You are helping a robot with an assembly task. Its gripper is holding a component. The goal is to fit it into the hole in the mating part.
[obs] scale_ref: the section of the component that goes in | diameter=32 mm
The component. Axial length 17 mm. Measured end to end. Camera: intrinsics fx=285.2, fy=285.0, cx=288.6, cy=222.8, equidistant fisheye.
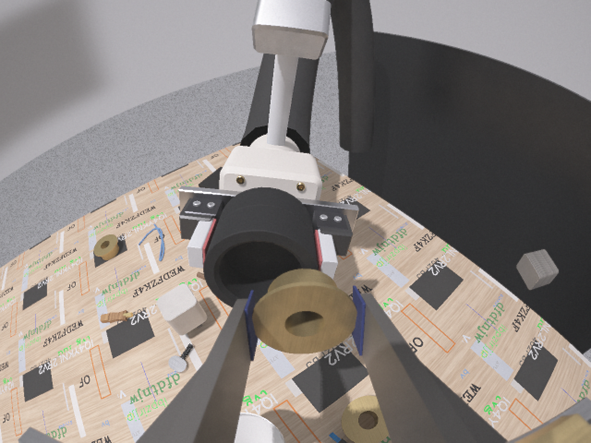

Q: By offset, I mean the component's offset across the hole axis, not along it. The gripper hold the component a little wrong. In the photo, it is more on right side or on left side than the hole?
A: Right side

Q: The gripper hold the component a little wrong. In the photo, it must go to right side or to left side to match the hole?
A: Left side

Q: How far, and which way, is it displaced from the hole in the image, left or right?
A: 19 mm right

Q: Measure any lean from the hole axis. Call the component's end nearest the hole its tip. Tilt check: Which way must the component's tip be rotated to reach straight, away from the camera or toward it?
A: The tip must be rotated 3° toward the camera.

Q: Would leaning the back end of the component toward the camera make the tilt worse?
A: Yes

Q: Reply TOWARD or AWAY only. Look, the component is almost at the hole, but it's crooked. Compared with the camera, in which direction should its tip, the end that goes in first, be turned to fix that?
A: TOWARD

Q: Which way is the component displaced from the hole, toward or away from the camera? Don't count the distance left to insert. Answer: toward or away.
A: away
